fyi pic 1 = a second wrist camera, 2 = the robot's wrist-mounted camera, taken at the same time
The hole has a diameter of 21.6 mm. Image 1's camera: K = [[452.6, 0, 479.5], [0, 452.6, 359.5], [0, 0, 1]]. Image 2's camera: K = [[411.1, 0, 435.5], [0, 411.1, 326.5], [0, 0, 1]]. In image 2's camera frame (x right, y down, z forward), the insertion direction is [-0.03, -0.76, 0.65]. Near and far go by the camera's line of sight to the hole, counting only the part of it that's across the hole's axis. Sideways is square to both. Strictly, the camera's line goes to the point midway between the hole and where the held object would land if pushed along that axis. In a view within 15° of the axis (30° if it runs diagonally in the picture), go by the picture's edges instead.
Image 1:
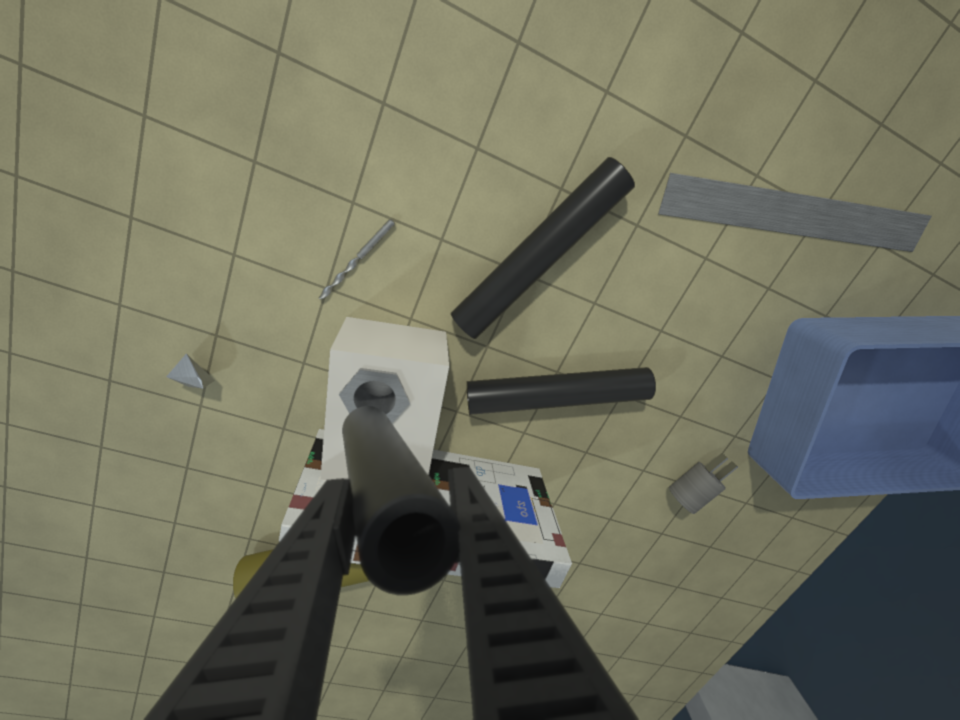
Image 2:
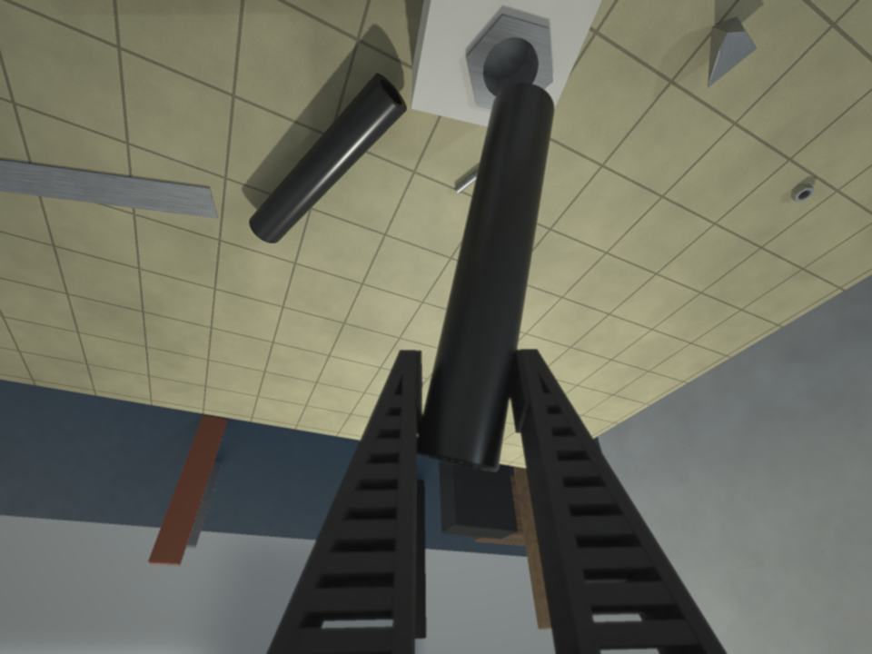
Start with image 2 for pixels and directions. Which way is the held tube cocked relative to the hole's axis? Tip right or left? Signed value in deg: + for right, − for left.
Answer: 22

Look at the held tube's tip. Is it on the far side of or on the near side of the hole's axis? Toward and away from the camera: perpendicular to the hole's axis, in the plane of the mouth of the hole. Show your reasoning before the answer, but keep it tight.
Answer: Image 2: tip at [522, 110], hole at [510, 69]
Image 1: tip at [366, 429], hole at [374, 399]
Let g be the gap along the axis, d the offset away from image 2's camera, and s the offset to the right in image 2
s ≈ -1.3 mm
In image 2 it looks 13.1 mm out along the axis: 0.35 g + 0.94 d + 0.01 s = 13.1
In image 1 it looks 14.0 mm out along the axis: 0.51 g - 0.58 d + 0.64 s = 14.0
Solving: g = 31.6 mm, d = 2.2 mm
Final answer: far side

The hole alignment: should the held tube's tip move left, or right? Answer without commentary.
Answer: right

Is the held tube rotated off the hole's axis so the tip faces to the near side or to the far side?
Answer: near side

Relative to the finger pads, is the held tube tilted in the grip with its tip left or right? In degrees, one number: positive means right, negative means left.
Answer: 13

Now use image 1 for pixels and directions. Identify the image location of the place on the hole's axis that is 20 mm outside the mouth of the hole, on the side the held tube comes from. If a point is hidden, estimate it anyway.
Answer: [370, 420]

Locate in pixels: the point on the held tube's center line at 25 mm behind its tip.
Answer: [371, 442]

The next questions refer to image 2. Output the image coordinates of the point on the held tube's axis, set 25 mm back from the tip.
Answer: [511, 168]

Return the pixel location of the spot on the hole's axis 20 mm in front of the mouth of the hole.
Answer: [518, 89]

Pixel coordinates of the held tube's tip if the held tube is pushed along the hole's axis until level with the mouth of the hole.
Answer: [509, 76]

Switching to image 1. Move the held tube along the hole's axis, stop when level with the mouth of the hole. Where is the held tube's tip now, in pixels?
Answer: [374, 395]

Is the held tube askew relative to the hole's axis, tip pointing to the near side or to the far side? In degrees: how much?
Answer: 24 degrees to the far side

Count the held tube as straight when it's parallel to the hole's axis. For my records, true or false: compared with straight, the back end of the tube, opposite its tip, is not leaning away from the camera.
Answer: True

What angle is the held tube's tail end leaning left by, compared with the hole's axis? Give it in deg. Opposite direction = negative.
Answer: -7

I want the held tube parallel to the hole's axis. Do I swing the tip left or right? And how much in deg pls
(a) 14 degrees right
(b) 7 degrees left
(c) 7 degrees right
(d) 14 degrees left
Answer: c
